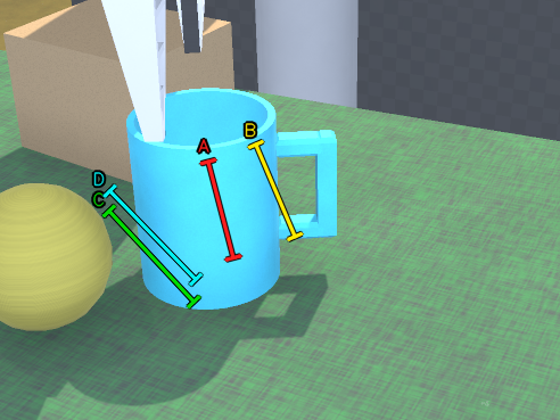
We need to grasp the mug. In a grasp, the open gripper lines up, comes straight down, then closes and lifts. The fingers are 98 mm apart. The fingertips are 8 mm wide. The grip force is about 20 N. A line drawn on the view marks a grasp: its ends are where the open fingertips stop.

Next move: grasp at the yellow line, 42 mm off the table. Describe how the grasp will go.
It's held firmly, and lifts cleanly.
